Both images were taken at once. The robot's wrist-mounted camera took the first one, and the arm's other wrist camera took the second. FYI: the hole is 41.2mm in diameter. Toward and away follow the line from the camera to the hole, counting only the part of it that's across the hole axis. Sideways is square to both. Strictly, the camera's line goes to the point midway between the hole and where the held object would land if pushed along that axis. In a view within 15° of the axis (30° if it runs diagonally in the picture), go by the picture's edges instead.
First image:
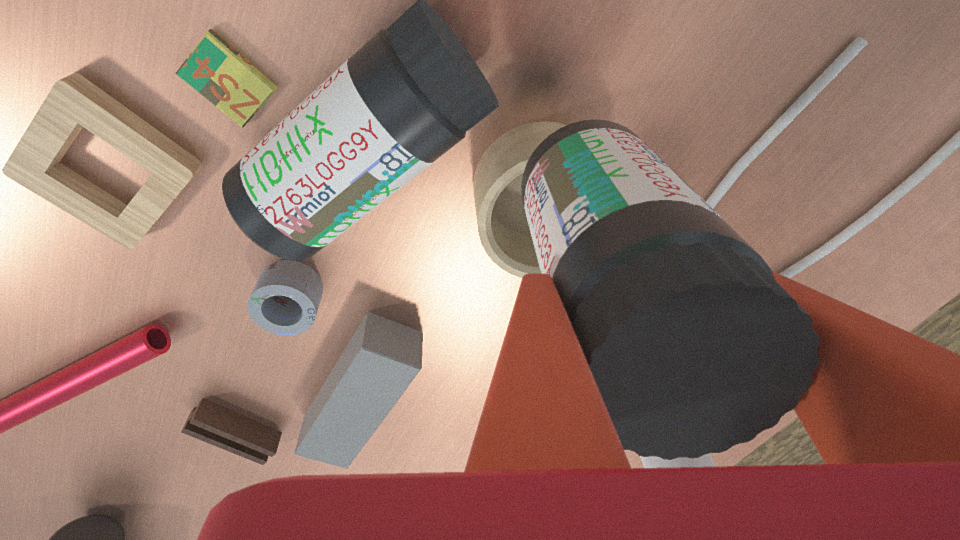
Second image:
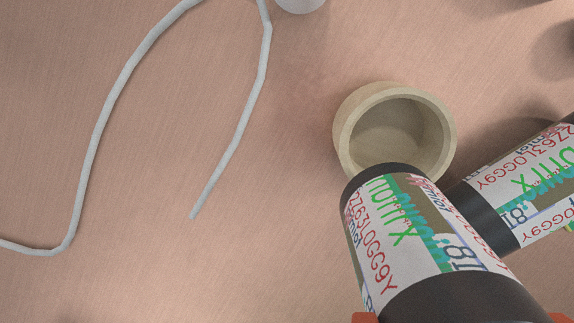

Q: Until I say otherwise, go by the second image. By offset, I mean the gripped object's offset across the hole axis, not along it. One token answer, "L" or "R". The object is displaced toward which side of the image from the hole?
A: L
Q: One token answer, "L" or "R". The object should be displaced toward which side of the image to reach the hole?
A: R
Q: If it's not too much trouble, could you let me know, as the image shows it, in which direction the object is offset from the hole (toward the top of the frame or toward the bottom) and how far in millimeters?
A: Toward the bottom of the frame, 20.9 mm
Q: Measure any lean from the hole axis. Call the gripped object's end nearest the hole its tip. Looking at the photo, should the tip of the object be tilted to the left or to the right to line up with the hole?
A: To the right.
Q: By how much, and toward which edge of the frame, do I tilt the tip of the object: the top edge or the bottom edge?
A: 5° toward the bottom edge
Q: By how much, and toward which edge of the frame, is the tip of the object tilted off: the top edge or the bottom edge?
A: 5° toward the top edge
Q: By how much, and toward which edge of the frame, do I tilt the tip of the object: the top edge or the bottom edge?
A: 5° toward the bottom edge
